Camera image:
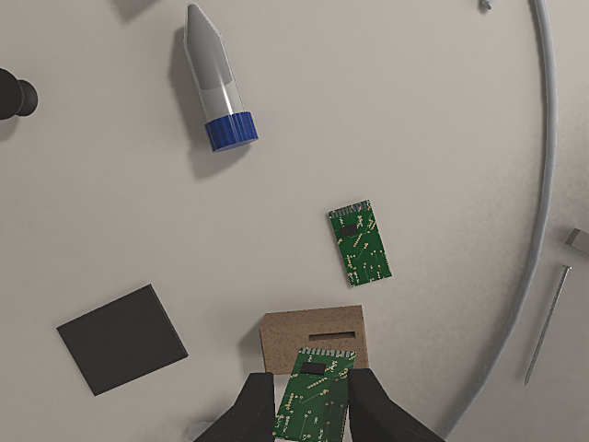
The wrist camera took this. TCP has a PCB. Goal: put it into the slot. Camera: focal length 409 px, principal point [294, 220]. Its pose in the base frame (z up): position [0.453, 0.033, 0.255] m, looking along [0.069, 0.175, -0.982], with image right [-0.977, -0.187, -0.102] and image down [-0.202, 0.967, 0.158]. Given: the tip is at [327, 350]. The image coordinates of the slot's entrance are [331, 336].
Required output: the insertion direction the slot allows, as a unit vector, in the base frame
[0.00, 0.00, -1.00]

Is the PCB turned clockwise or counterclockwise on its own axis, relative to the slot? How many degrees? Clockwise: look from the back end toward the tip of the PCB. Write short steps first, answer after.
Across its tip, its midline runs from [300, 348] to [355, 353]
Matched to the slot, that would run from [300, 350] to [355, 351]
So it's rolled about 4° clockwise
Final answer: Clockwise, 4°

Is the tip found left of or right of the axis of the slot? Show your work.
Tip at [327, 350], slot at [331, 336]
Gap along the axis ≈ 43.9 mm
Pushed straight in, it lands at [329, 310]
Its miss has a component of 2.6 px left
Scale that way ≈ 1.93 px/mm
Offset = 2.6 / 1.93 = 1.3 mm
Final answer: Left

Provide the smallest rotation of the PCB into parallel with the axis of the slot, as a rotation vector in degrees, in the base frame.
[13, -6, 0]

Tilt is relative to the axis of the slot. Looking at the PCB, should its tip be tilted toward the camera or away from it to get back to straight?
away

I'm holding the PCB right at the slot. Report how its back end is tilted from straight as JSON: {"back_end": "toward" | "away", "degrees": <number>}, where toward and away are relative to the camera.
{"back_end": "away", "degrees": 12}

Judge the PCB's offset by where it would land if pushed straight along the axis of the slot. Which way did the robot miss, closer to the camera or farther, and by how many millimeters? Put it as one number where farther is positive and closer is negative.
-14.0 mm

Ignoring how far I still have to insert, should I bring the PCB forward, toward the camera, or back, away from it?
I should bring it back.

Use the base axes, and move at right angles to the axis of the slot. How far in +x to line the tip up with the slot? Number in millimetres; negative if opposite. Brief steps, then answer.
Move right ≈ 1.3 mm, along [-0.99, -0.17, 0.00]
Move away from the camera ≈ 14.0 mm, along [-0.17, 0.99, 0.00]
x: 1.3 × -0.99 + 14.0 × -0.17 = -3.7 mm
Final answer: -3.7

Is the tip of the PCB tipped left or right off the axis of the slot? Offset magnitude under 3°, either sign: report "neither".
Right

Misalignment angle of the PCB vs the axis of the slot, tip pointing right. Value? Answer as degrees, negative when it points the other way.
+8

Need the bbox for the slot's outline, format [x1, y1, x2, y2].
[307, 331, 355, 341]

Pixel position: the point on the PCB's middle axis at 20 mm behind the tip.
[318, 385]

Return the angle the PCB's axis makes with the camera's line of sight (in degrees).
40°

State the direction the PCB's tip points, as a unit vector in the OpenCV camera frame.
[0.24, -0.36, 0.90]

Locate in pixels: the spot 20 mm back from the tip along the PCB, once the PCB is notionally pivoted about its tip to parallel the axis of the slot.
[326, 376]
